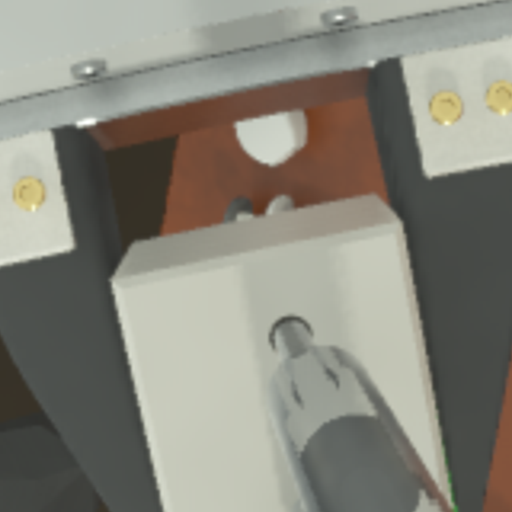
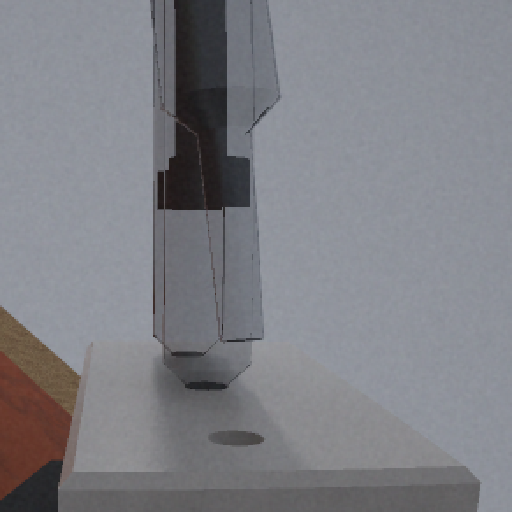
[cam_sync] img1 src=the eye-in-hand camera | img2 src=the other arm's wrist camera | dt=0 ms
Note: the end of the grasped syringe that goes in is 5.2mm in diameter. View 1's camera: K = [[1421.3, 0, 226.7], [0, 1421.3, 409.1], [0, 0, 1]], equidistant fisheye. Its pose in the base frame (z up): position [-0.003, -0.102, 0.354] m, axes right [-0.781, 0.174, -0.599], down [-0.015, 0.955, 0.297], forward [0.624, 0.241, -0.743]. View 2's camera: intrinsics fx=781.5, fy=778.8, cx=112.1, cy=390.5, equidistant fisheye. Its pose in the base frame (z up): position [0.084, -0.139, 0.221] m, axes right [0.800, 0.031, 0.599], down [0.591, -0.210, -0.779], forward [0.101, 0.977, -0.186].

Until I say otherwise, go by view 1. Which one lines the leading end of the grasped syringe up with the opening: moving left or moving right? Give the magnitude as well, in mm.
0 mm
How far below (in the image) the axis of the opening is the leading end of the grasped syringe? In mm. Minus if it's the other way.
-2
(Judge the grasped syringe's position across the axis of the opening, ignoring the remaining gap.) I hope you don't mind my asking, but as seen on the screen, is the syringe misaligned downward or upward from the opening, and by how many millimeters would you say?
Upward, 2 mm
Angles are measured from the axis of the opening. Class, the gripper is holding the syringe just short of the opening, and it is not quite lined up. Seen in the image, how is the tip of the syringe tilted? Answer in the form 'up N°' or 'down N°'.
up 5°
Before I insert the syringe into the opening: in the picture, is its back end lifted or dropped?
Dropped
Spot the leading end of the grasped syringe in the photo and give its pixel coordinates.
(291, 337)
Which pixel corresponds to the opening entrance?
(291, 337)
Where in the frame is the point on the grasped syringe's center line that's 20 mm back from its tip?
(316, 388)
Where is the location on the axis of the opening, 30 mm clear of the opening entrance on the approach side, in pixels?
(300, 391)
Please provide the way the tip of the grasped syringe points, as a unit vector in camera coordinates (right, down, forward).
[-0.09, -0.33, 0.94]
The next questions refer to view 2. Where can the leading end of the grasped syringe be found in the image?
(242, 340)
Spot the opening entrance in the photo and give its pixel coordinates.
(235, 438)
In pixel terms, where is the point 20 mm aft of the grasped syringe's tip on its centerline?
(223, 130)
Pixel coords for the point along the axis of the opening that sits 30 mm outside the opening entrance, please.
(241, 130)
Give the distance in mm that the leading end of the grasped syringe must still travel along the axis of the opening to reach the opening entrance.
10 mm
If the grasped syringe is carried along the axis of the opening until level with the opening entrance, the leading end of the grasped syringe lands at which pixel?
(238, 443)
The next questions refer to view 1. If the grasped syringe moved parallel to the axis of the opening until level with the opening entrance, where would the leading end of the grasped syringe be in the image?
(288, 321)
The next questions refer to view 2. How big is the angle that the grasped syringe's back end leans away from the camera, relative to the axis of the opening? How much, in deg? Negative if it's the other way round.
5
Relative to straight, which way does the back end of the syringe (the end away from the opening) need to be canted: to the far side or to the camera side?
Camera side
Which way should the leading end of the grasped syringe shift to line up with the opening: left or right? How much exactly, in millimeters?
0 mm
